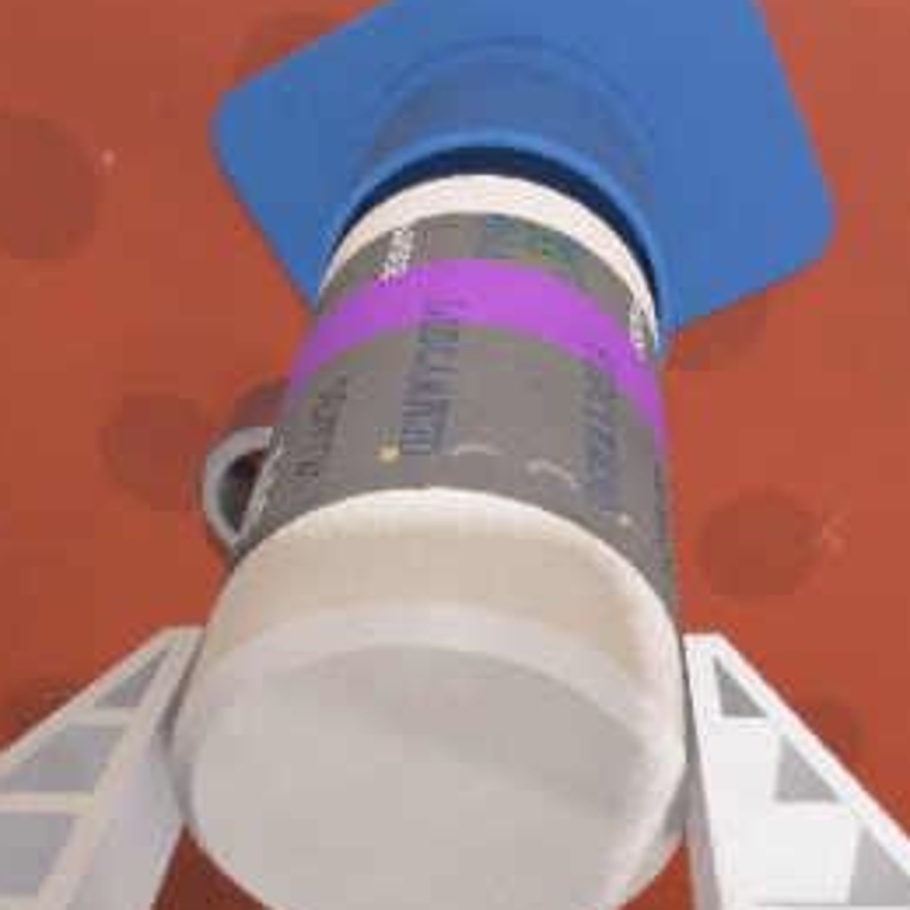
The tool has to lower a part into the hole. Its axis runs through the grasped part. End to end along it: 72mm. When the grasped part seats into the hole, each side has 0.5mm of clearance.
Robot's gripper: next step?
Swing the part's back end 7° toward the viewer, pivoting on its leading end. Then guide it straight in.
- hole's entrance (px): (492, 319)
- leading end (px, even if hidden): (489, 332)
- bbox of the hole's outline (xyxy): [324, 145, 659, 469]
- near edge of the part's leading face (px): (511, 189)
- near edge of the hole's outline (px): (518, 148)
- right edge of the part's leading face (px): (634, 357)
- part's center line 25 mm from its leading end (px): (474, 456)
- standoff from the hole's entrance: 4.5 mm
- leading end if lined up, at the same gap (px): (490, 333)
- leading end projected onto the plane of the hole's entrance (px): (491, 318)
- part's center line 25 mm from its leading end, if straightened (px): (474, 429)
